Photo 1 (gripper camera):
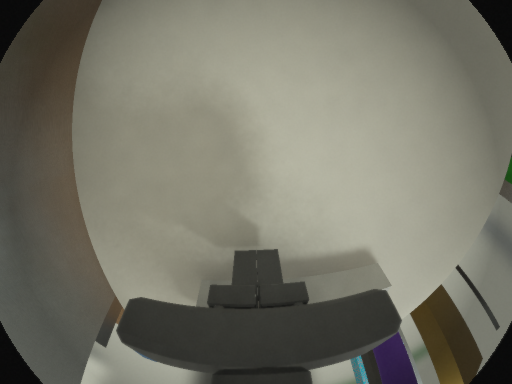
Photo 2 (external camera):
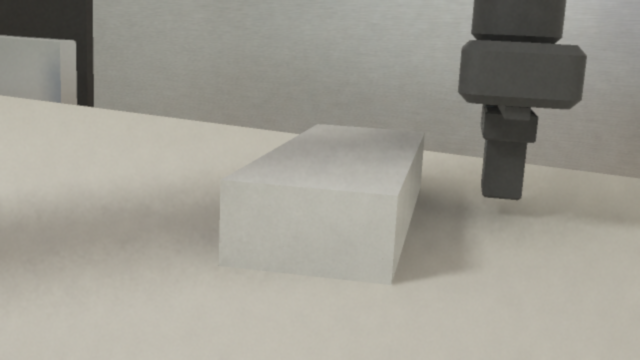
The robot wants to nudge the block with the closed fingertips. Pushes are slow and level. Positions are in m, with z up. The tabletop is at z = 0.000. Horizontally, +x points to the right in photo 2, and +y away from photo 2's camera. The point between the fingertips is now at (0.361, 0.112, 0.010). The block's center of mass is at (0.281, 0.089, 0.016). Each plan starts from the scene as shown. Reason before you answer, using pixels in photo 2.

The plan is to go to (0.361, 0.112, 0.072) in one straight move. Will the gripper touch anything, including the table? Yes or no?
Path of the gripper's tip: (500, 193) to (512, 68)
Height above the table: 0.010 m to 0.072 m
Nothing is in the way.
Answer: No

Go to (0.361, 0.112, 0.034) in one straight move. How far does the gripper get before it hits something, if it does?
Path of the gripper's tip: (500, 193) to (504, 146)
Height above the table: 0.010 m to 0.034 m
Nothing is in the way.
Answer: All the way

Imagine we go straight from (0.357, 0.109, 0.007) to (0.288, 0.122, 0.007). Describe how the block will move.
Center of mass: (344, 183)
Path: (494, 199) to (354, 187)
Looking along the push, its line passes 0.034 m right of the center of mass.
Pushing on the right turns it counterclockwise.
Answer: It slides, and turns counterclockwise by about 20° (seen from above).

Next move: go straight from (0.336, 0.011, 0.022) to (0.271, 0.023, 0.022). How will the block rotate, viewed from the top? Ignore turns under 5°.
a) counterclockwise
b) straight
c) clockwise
Center of mass: (344, 183)
Path: (505, 217) to (324, 201)
Looking along the push, its line passes 0.066 m left of the center of mass.
Pushing on the left turns it clockwise.
Answer: c

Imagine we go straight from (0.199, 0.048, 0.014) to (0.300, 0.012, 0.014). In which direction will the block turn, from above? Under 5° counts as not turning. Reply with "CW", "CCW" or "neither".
Center of mass: (344, 183)
Path: (148, 199) to (402, 235)
Looking along the push, its line passes 0.066 m right of the center of mass.
Pushing on the right turns it counterclockwise.
Answer: CCW
